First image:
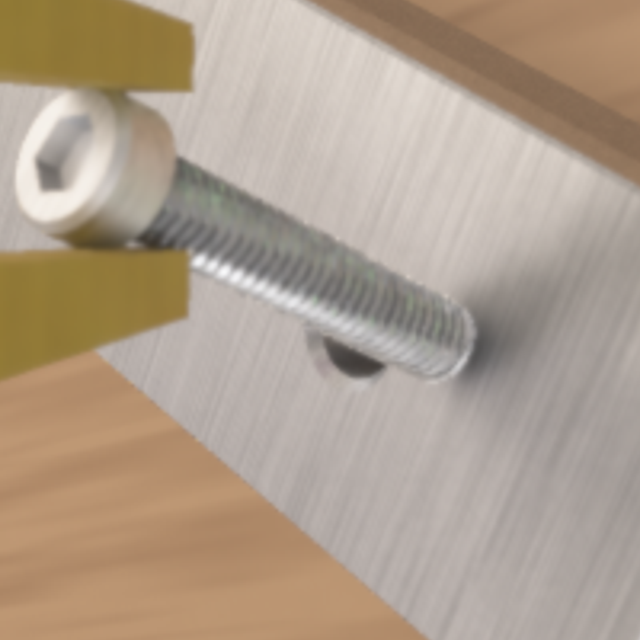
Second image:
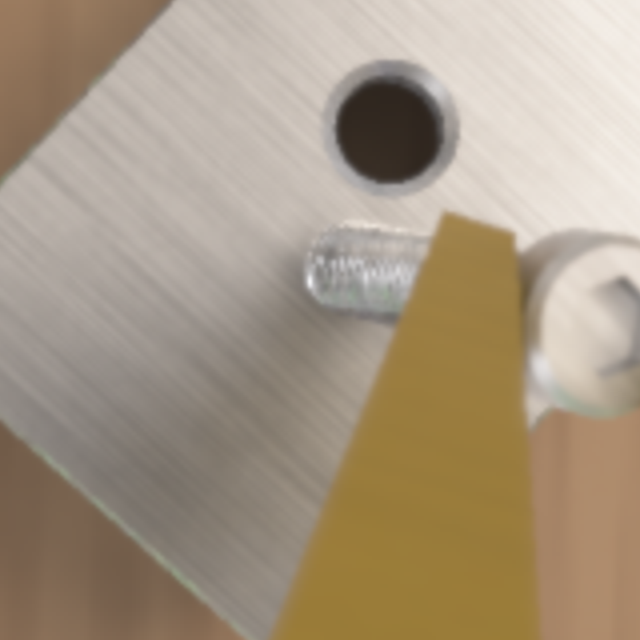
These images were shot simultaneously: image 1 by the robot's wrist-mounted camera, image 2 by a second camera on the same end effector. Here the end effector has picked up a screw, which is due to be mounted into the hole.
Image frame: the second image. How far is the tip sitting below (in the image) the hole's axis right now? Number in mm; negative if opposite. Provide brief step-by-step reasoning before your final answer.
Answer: Tip at (347, 267), hole at (390, 128)
Gap along the axis ≈ 1.1 mm
Pushed straight in, it lands at (346, 267)
Its miss has a component of 139.7 px toward the bottom of the picture
Scale that way ≈ 15.6 px/mm
Offset = 139.7 / 15.6 = 9.0 mm
Answer: 9.0
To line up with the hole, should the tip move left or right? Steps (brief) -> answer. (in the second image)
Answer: Tip at (347, 267), hole at (390, 128)
Gap along the axis ≈ 1.1 mm
Pushed straight in, it lands at (346, 267)
Its miss has a component of 44.0 px left
Scale that way ≈ 15.62 px/mm
Offset = 44.0 / 15.62 = 2.8 mm
Answer: right
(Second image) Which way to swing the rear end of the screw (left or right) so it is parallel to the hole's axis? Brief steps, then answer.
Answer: Tip at (347, 267)
30 mm back along its center line: (559, 314)
If it were straight, that would be at (377, 244)
The difference has a component of 185.3 px right
At about 19.34 px/mm, that's 185.3 / 19.34 = 9.6 mm
Its rear end leans asin(9.6 / 30) = 19° that way, so its tip points left
Answer: left
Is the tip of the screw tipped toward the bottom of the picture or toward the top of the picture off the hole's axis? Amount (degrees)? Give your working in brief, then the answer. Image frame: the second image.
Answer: Tip at (347, 267)
30 mm back along its center line: (559, 314)
If it were straight, that would be at (377, 244)
The difference has a component of 68.2 px toward the bottom of the picture
At about 19.43 px/mm, that's 68.2 / 19.43 = 3.5 mm
Its rear end leans asin(3.5 / 30) = 7° that way, so its tip points toward the top of the picture
Answer: up, 7 degrees
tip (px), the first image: (440, 342)
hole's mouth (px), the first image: (349, 330)
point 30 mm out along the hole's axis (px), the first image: (22, 349)
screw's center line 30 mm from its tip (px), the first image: (138, 190)
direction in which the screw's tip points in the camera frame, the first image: [0.71, 0.35, 0.61]
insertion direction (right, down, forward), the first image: [0.77, 0.01, 0.63]
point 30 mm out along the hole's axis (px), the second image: (431, 72)
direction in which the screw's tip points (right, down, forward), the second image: [-0.42, -0.08, 0.90]
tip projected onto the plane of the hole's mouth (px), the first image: (451, 341)
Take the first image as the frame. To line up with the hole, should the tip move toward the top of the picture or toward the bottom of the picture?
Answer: up
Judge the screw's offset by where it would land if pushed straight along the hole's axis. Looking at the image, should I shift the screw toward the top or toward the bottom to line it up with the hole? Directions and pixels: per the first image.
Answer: Shift it toward the top of the image.
